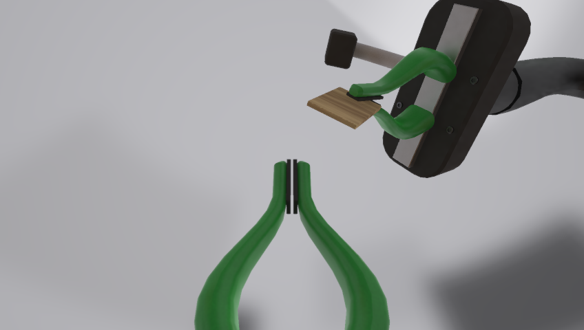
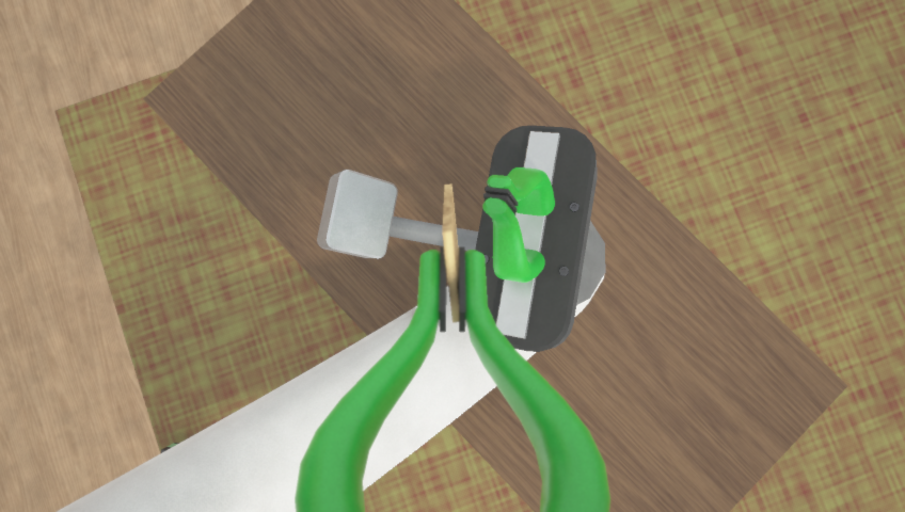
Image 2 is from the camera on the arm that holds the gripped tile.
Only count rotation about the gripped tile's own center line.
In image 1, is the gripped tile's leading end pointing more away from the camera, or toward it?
Toward
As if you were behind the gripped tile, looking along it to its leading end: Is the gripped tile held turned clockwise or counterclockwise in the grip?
Counterclockwise
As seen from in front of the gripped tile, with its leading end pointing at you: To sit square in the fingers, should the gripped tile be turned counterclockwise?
Yes
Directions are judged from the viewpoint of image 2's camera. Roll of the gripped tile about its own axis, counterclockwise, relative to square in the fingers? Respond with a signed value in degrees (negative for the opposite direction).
5
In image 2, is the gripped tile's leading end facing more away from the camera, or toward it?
Away
